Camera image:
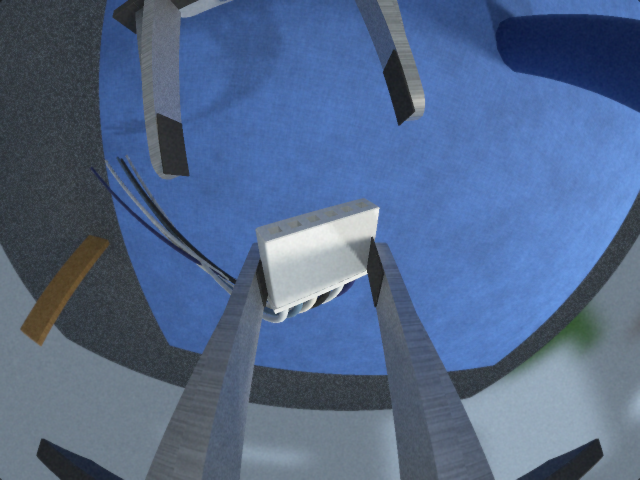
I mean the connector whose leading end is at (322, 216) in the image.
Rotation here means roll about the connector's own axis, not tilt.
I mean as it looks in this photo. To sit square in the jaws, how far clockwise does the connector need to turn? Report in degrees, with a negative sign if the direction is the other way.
31
